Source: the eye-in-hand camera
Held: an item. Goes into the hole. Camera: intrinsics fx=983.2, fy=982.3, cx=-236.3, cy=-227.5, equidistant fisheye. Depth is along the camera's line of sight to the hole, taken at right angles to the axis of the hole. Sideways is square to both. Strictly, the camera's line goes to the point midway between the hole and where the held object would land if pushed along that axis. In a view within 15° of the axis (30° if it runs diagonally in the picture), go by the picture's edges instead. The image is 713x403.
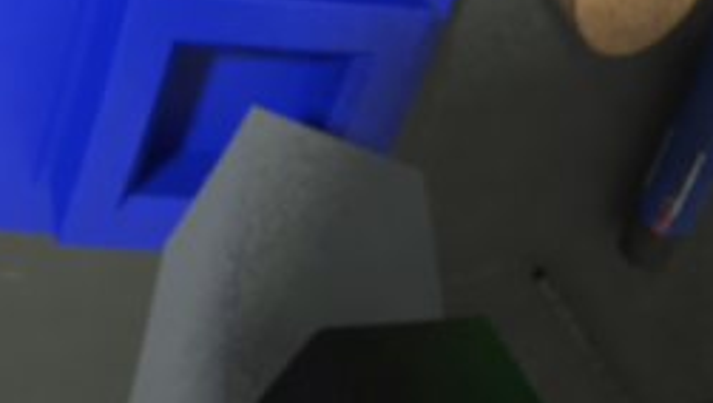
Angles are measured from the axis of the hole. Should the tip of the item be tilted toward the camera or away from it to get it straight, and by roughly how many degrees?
Toward the camera, 10°
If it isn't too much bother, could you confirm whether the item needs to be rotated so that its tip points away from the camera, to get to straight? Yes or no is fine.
No
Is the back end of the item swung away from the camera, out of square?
No
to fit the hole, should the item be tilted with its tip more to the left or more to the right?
left
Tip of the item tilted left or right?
Right
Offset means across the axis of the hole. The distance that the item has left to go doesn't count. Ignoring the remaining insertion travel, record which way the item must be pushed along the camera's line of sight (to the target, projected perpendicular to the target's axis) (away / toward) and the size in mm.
Toward, 1.4 mm
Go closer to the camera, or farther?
Closer.
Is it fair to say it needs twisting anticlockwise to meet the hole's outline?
Yes
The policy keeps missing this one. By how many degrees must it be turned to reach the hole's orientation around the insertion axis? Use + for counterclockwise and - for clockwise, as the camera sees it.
9°
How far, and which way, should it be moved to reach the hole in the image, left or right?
2.1 mm left
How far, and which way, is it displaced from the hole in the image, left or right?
2.1 mm right
